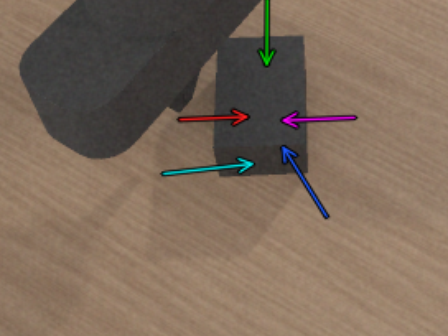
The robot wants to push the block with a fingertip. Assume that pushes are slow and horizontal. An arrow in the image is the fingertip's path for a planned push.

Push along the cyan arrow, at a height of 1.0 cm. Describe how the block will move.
It slides, and turns counterclockwise by about 30° (seen from above).
